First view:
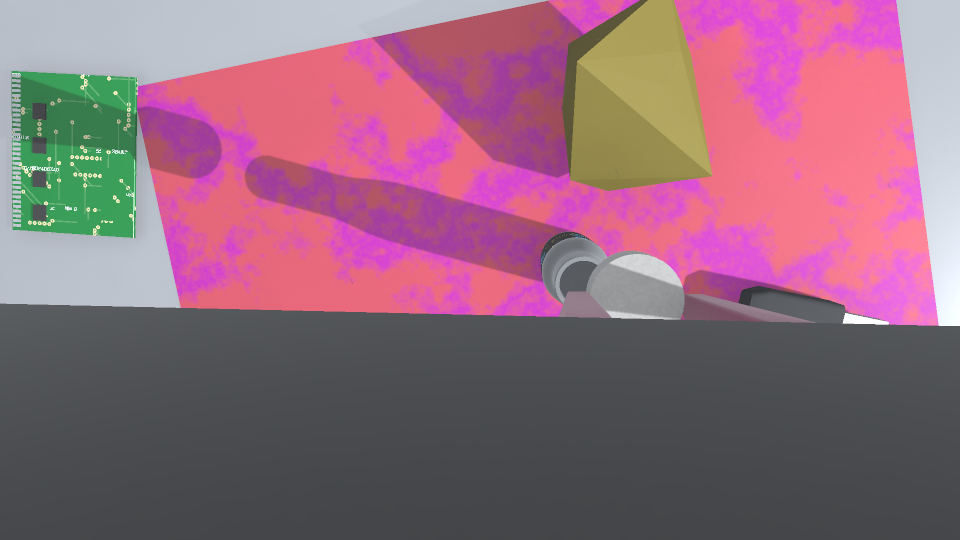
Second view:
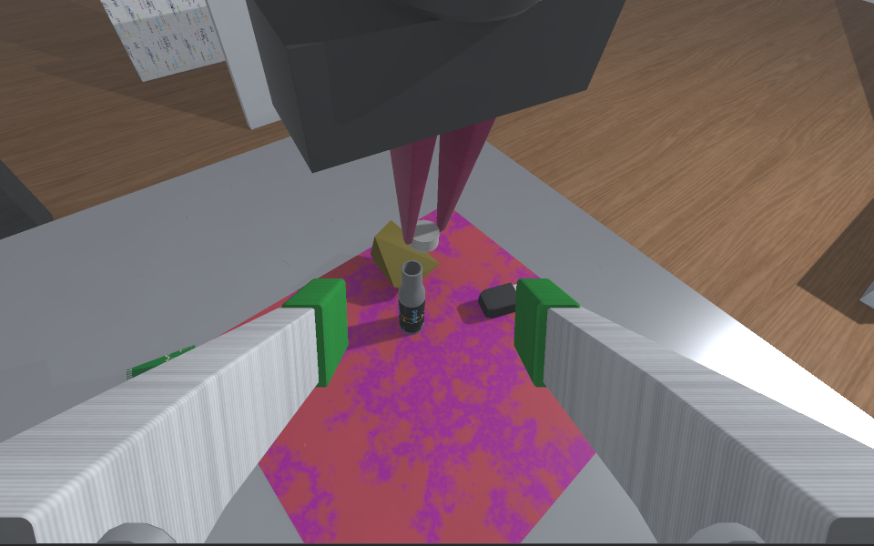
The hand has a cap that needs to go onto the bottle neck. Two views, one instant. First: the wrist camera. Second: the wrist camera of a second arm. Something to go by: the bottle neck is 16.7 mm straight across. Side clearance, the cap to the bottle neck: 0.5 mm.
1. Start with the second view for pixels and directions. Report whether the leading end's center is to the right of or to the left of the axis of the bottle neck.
Right
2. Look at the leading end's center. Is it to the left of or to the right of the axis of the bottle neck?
Right
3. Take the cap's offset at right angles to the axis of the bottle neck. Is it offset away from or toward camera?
Away
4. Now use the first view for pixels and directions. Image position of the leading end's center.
x=630, y=294
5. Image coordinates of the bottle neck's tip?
x=583, y=284
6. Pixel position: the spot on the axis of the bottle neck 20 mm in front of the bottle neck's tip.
x=588, y=293
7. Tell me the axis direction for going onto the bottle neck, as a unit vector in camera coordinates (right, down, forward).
[0.07, -0.10, 0.99]
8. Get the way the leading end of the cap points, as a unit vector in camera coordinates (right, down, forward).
[0.07, -0.10, 0.99]
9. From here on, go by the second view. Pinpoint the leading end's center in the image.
x=423, y=241
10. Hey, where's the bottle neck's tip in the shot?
x=412, y=268
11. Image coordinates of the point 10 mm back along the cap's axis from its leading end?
x=423, y=232
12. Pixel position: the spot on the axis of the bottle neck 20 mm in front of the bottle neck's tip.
x=412, y=251
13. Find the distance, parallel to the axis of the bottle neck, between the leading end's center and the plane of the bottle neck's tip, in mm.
25 mm
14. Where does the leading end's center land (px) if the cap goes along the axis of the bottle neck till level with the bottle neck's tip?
x=422, y=262
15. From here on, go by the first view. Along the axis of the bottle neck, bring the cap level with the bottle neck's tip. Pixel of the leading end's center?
x=618, y=283
